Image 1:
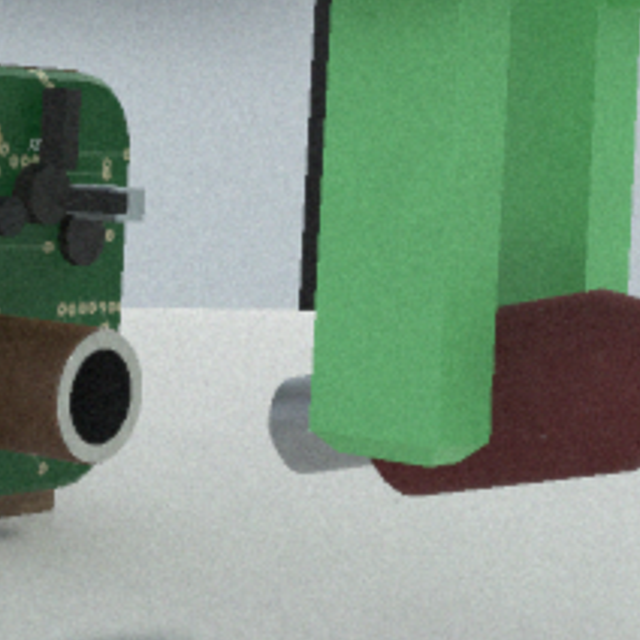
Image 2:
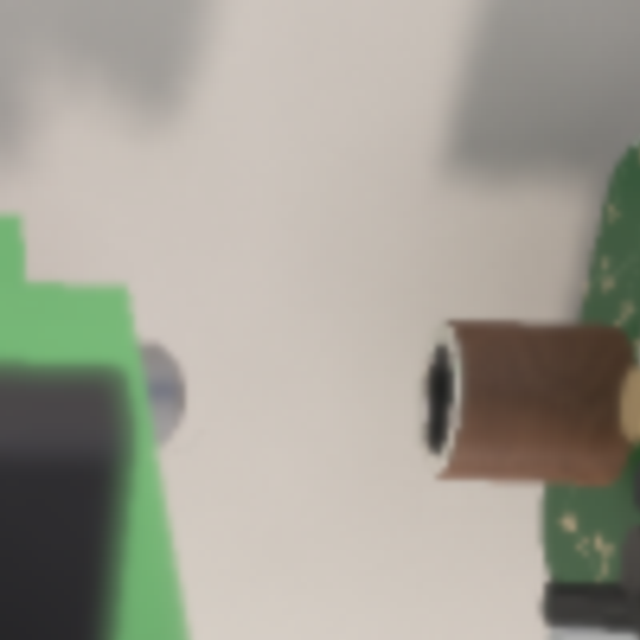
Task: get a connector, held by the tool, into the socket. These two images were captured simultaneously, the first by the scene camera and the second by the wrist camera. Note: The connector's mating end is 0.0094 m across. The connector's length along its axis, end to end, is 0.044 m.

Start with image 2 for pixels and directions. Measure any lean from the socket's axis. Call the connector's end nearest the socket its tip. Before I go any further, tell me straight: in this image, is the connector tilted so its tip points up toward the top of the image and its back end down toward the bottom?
Yes
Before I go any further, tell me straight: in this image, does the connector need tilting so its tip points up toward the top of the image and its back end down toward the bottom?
No
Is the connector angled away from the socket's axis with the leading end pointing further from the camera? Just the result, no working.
yes
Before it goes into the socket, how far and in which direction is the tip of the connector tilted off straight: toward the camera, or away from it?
13° away from the camera
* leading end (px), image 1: (288, 427)
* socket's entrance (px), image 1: (100, 396)
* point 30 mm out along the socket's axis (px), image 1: (340, 433)
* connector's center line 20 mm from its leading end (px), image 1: (459, 402)
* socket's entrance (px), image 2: (438, 399)
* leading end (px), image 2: (172, 394)
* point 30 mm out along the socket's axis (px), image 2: (99, 386)
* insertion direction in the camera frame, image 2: [1.00, 0.04, 0.00]
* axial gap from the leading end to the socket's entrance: 23 mm
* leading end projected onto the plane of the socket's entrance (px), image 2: (437, 404)
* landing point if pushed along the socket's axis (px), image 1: (104, 398)
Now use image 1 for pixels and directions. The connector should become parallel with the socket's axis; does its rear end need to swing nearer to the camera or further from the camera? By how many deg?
4° further
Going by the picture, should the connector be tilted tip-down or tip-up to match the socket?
tip-up
